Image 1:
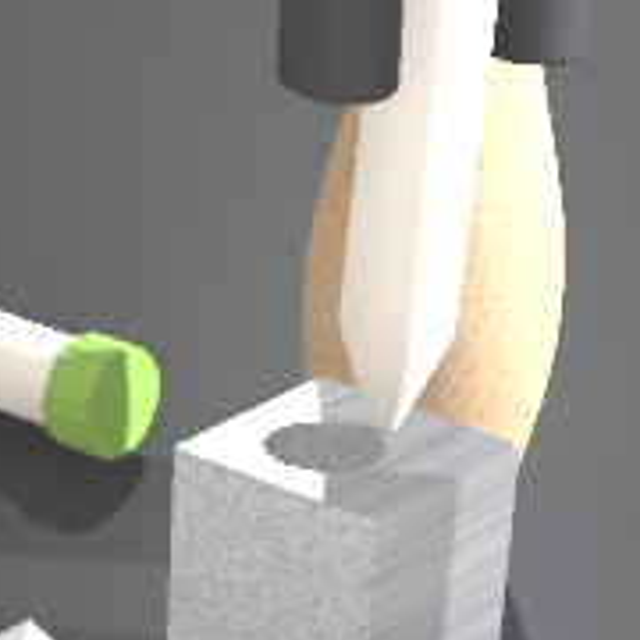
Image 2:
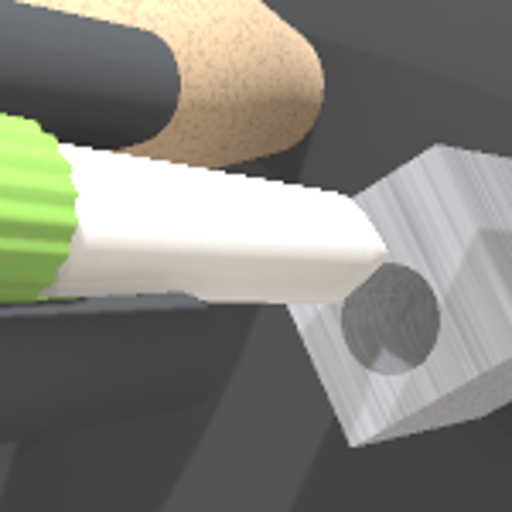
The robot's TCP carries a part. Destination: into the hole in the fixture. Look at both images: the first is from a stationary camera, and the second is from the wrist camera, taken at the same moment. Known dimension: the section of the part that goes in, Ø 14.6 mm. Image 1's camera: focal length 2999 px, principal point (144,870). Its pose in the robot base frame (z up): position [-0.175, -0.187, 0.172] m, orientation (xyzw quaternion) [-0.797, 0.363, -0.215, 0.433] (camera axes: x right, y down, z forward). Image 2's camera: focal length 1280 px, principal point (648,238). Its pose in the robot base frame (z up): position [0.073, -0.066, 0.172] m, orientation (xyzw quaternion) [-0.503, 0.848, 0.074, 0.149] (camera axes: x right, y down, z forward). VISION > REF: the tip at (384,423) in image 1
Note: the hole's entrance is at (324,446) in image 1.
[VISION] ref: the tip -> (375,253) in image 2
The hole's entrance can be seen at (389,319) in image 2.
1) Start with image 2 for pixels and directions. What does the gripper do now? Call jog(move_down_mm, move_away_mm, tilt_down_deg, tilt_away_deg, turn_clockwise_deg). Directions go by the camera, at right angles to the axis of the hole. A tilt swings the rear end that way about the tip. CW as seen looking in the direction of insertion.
jog(9.2, -1.4, 2, 1, 0)
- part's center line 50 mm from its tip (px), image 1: (431,37)
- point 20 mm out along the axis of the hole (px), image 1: (334,297)
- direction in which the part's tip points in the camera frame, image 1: [-0.07, 0.85, 0.53]
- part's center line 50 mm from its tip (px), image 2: (121,227)
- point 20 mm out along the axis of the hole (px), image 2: (306,324)
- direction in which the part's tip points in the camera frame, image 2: [0.32, 0.06, 0.95]
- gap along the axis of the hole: 1.2 mm
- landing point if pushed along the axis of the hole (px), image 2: (380,253)
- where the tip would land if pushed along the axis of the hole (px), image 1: (384,432)

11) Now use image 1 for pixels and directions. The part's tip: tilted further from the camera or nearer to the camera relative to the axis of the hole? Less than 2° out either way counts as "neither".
neither

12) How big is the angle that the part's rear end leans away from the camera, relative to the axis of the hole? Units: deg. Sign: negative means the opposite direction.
0

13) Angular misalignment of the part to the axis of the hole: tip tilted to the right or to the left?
left
